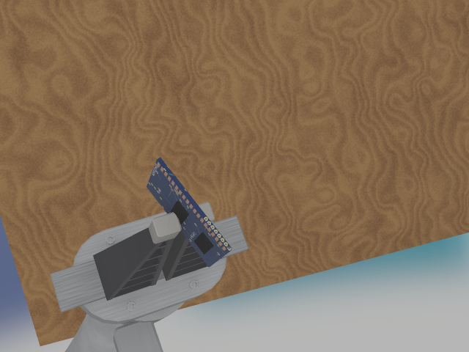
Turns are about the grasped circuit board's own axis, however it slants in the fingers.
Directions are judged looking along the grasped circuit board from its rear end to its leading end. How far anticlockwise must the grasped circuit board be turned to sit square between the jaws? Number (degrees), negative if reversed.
19

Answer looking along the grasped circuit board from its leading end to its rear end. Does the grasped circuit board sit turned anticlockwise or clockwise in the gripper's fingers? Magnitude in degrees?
anticlockwise, 19°

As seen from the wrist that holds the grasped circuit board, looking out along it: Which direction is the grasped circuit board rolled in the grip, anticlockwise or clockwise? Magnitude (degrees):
clockwise, 19°

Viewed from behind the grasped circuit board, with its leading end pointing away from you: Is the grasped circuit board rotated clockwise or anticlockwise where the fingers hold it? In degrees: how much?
clockwise, 19°
